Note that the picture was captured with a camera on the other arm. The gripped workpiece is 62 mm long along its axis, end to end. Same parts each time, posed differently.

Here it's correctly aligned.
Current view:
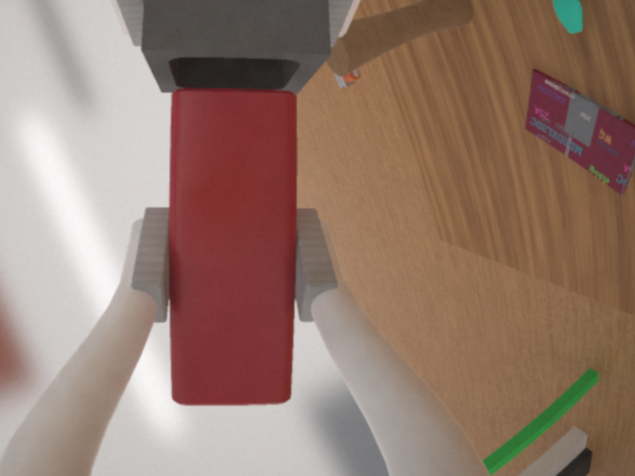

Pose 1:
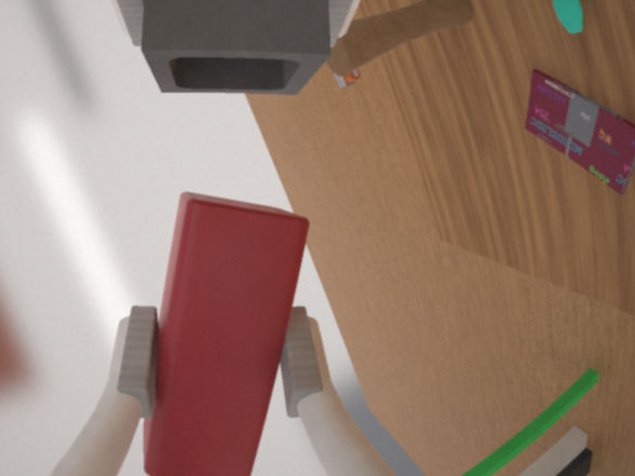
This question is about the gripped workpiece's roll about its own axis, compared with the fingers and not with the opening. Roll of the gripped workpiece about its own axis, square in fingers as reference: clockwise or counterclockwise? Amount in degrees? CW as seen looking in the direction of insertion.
Clockwise, 8°
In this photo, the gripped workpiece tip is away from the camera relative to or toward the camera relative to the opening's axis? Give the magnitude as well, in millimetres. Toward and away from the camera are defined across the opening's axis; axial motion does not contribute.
0 mm
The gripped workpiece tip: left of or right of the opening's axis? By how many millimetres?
Right, 2 mm

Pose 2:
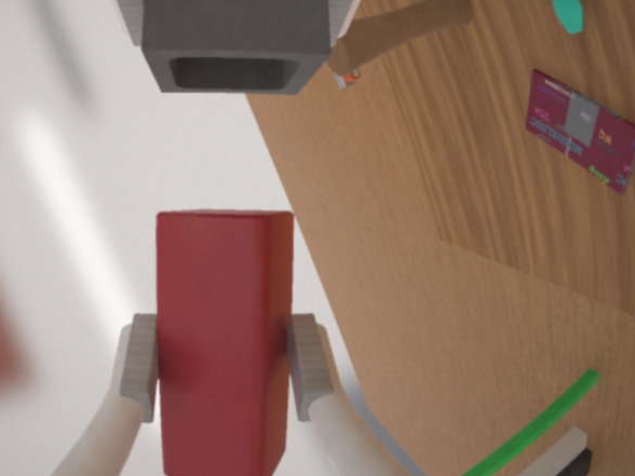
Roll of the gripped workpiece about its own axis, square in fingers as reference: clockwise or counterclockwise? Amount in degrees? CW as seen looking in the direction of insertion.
Counterclockwise, 23°
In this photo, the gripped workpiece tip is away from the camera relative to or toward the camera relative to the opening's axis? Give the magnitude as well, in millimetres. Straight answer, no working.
Away, 2 mm
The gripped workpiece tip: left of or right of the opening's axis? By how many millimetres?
Left, 1 mm

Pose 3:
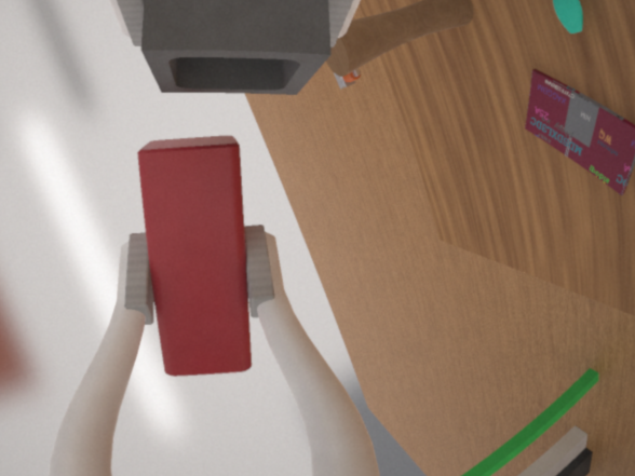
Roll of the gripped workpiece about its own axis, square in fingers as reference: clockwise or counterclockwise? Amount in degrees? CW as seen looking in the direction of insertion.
0°
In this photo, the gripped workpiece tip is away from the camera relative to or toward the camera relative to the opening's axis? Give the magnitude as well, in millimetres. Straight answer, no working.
Away, 20 mm
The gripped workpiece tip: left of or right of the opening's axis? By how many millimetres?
Left, 10 mm

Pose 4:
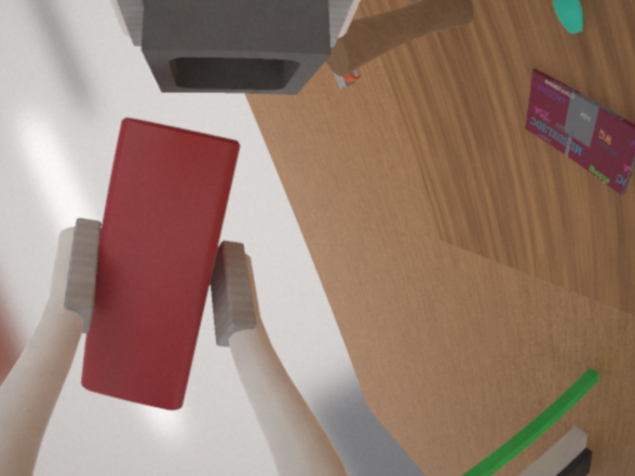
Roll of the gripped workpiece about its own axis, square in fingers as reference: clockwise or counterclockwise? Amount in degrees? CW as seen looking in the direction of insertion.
Counterclockwise, 17°
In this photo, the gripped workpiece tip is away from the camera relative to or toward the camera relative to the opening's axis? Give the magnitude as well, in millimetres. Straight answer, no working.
Away, 3 mm
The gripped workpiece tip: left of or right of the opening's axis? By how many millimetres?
Left, 10 mm

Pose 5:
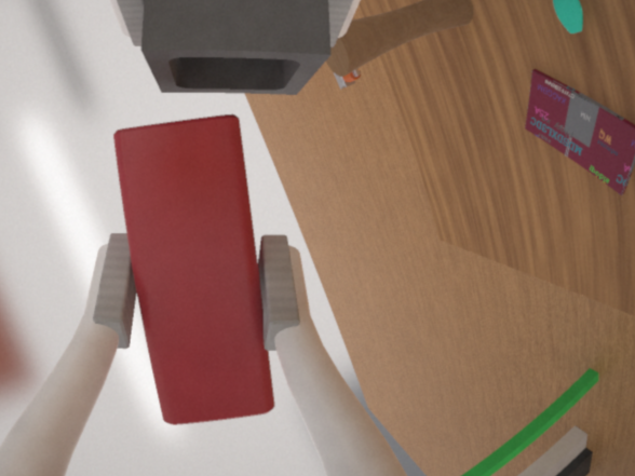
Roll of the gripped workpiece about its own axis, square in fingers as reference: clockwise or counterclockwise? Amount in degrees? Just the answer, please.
0°
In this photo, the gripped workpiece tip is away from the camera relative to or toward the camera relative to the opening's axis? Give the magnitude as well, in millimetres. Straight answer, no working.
0 mm
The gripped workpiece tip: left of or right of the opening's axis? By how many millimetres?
Left, 11 mm

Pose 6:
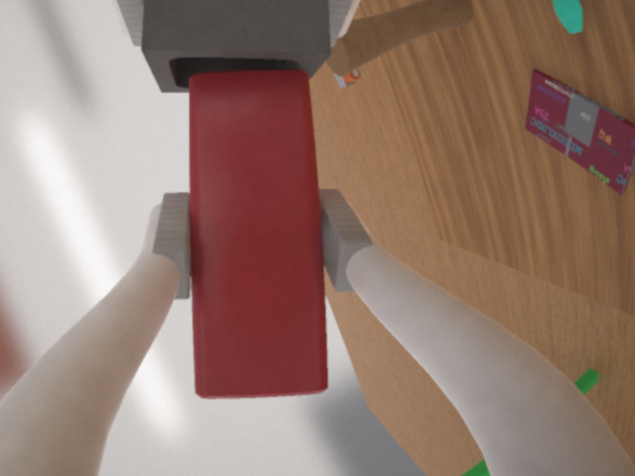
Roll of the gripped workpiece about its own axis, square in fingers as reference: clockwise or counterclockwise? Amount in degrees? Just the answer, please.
Counterclockwise, 4°
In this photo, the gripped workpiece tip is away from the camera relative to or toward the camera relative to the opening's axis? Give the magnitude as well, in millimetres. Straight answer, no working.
Away, 3 mm
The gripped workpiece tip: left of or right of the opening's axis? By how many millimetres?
Right, 3 mm

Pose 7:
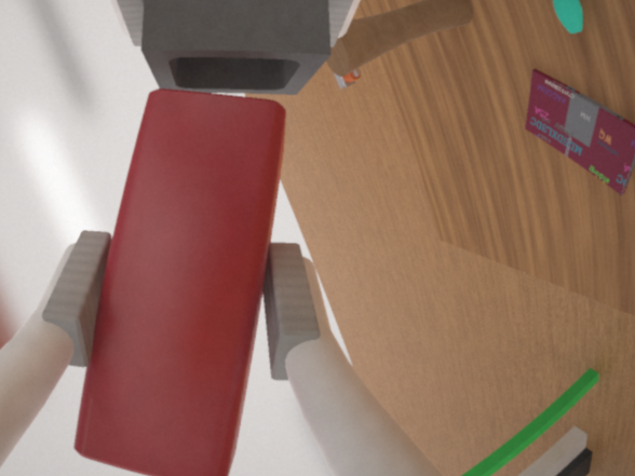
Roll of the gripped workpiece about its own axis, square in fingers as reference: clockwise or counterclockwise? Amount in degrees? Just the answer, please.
Counterclockwise, 8°
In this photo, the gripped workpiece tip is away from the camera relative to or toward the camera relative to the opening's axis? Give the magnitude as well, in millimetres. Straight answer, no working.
Toward, 9 mm
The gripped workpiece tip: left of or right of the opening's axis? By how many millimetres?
Left, 2 mm
